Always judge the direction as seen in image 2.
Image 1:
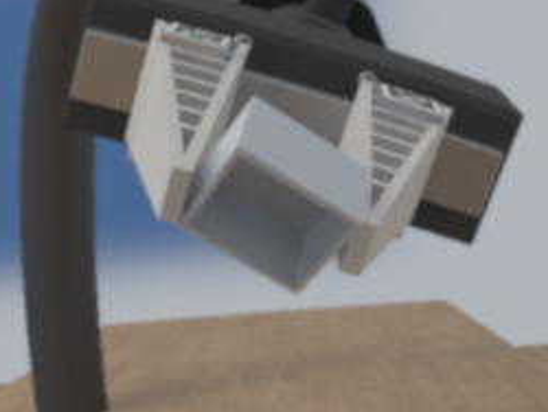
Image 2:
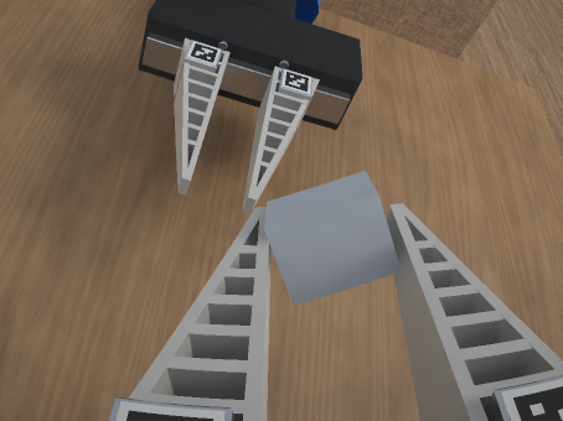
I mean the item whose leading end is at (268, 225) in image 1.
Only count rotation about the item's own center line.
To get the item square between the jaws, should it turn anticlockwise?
no
